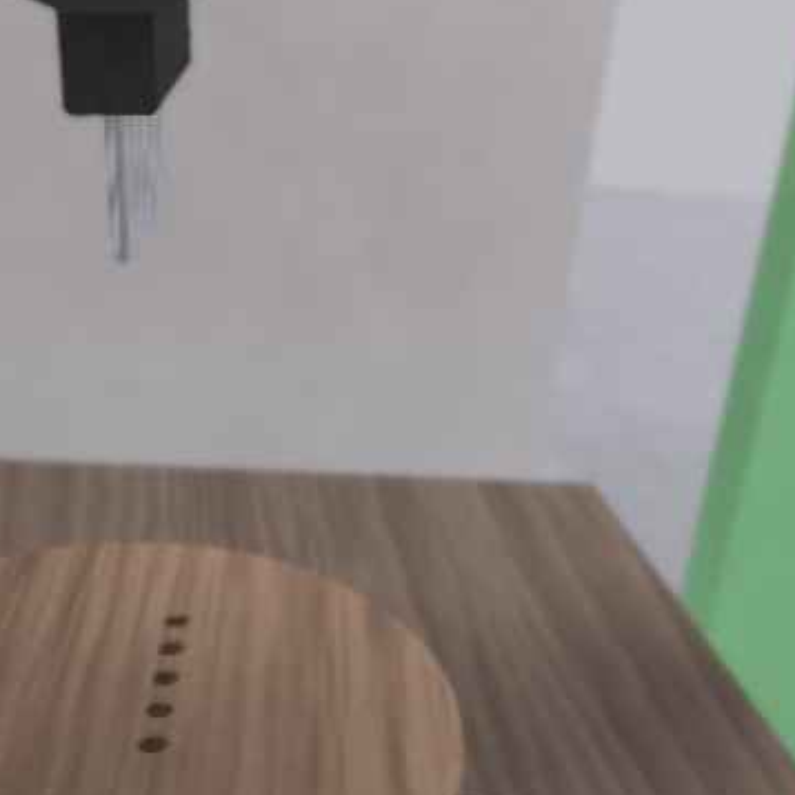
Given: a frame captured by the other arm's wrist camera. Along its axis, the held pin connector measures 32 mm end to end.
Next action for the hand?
It's lined up and straight, so slide it straight in.
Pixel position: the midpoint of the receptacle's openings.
[164, 676]
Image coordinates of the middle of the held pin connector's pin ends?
[142, 226]
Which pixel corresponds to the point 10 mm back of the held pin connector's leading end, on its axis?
[132, 43]
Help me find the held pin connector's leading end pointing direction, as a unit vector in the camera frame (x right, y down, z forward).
[0.00, 0.93, 0.36]
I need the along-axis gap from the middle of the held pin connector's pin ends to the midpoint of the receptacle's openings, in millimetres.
29.6 mm
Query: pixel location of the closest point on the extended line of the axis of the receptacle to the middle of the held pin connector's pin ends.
[142, 226]
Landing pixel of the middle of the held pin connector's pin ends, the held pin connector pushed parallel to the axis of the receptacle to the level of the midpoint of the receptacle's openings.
[164, 675]
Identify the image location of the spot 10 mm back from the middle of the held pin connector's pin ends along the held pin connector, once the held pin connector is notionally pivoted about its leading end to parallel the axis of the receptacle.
[133, 43]
